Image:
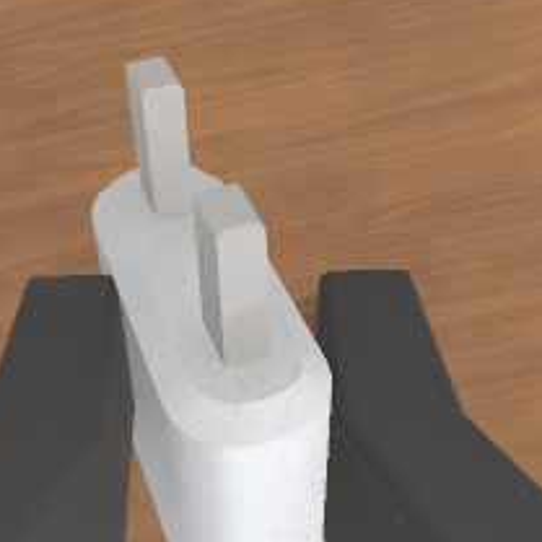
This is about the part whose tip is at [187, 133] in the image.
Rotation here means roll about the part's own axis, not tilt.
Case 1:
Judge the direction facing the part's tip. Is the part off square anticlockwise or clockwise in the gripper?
anticlockwise
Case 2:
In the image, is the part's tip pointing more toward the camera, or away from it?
toward
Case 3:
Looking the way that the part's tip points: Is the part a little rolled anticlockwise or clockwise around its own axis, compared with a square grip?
clockwise
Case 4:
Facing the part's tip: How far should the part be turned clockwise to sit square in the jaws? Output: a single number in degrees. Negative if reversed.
+18
